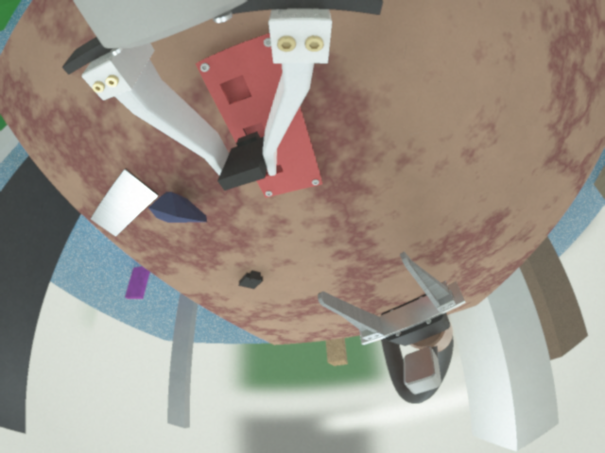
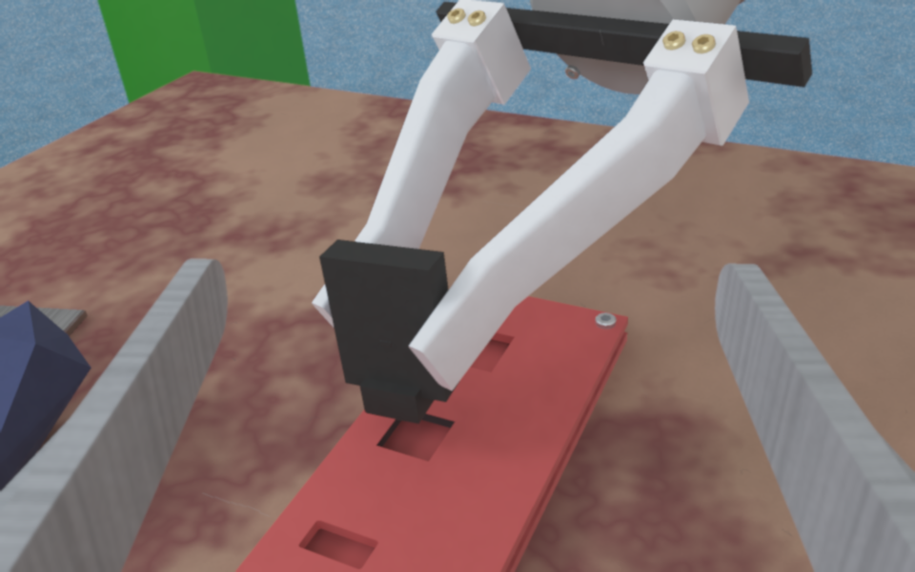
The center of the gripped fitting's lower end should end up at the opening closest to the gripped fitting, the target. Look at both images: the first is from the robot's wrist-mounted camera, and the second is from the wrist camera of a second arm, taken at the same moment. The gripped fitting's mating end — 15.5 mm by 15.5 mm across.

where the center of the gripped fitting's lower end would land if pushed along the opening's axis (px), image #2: (409, 432)
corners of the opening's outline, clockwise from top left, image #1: (242, 128), (261, 122), (268, 139), (250, 144)
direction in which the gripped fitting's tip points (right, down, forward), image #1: [0.00, -0.77, 0.64]
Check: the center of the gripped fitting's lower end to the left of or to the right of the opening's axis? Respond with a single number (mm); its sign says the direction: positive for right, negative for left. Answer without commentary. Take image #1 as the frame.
-1
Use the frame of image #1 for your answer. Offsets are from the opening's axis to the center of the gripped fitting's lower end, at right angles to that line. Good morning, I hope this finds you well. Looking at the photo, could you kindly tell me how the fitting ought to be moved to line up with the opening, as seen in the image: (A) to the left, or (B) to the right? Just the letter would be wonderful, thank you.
B
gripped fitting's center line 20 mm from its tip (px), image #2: (394, 337)
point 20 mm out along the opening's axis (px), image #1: (252, 147)
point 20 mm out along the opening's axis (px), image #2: (408, 376)
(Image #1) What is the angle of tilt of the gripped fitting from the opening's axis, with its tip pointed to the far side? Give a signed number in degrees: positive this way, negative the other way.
0
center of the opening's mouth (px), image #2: (416, 433)
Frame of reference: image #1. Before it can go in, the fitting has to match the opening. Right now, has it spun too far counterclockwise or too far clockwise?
counterclockwise
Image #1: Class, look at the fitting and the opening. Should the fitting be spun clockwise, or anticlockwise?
clockwise
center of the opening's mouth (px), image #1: (255, 133)
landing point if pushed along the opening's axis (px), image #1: (254, 134)
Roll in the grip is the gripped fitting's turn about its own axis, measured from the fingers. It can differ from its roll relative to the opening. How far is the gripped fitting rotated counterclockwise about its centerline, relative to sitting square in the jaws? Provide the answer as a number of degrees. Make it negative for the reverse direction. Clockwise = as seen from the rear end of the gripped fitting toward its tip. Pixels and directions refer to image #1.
18
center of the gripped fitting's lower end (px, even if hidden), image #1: (252, 142)
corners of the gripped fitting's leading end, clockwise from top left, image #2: (392, 379), (442, 388), (418, 424), (367, 413)
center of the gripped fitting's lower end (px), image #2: (405, 400)
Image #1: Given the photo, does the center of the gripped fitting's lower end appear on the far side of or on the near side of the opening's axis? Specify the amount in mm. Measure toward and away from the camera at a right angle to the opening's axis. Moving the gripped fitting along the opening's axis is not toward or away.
1 mm to the far side
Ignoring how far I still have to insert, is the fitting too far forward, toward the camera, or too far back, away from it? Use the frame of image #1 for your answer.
It's too far back.
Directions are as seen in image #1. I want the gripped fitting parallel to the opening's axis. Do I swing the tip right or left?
left
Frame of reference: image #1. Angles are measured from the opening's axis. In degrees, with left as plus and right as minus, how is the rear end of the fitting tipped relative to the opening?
+3°
